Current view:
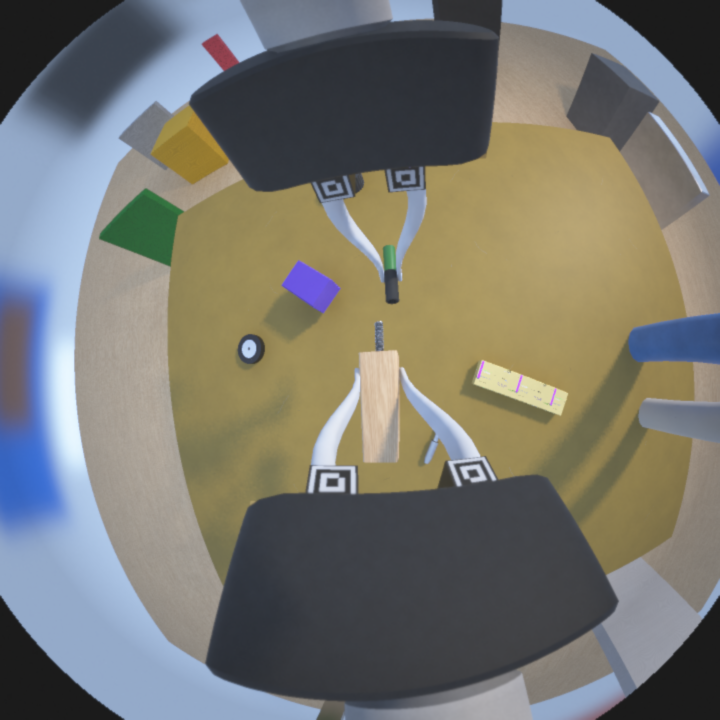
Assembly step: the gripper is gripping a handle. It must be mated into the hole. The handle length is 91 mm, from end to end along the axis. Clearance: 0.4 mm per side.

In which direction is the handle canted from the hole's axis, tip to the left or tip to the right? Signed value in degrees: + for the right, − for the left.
0
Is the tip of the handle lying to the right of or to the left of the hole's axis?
Left
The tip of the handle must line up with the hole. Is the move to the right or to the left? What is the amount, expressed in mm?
Right, 10.2 mm
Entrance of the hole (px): (392,301)
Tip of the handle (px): (378,322)
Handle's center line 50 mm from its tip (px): (380,396)
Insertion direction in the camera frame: [-0.01, -0.98, 0.21]
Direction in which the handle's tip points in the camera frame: [-0.01, -0.98, 0.21]
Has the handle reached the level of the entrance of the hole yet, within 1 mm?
No
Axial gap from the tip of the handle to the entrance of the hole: 15.6 mm
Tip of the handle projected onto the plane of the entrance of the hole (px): (378,302)
